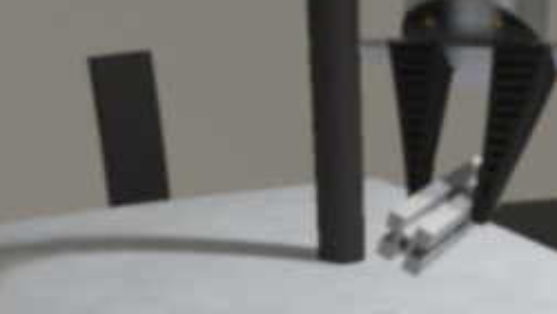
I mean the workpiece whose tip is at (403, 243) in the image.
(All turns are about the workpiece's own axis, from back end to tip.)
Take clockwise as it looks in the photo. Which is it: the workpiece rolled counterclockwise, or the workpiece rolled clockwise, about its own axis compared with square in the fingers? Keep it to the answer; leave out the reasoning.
clockwise
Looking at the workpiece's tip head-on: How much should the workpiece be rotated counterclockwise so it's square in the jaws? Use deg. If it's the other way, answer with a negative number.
22.9
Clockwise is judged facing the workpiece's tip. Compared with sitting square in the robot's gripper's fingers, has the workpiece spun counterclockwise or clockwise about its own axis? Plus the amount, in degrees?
22.9 degrees clockwise
